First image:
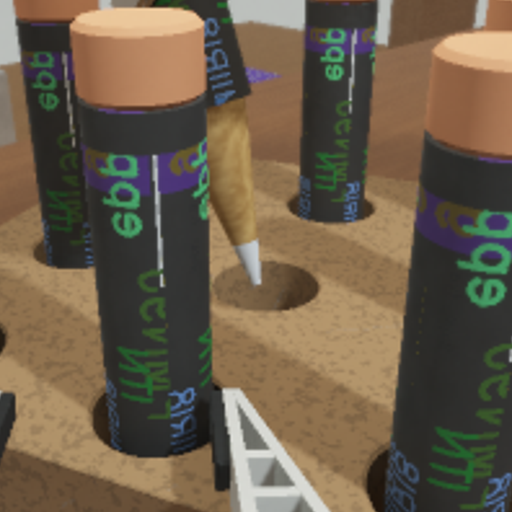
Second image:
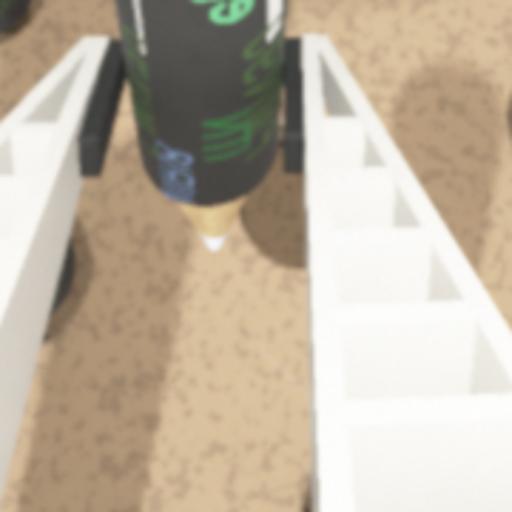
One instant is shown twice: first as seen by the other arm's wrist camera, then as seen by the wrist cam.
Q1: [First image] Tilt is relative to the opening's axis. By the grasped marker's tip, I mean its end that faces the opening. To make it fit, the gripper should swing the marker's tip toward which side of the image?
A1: Left
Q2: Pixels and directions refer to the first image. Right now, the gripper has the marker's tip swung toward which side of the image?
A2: Right
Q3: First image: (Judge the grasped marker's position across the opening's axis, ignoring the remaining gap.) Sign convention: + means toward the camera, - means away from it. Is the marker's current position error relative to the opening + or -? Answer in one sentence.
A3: The error is +.
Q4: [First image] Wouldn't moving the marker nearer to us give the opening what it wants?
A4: No
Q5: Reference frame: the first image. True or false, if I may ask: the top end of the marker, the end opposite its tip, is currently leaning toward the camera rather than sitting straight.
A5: False
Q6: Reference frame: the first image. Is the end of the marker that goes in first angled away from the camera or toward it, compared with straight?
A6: toward
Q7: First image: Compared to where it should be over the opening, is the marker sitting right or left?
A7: left
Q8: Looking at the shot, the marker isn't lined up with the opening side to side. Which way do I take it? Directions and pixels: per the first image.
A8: Right
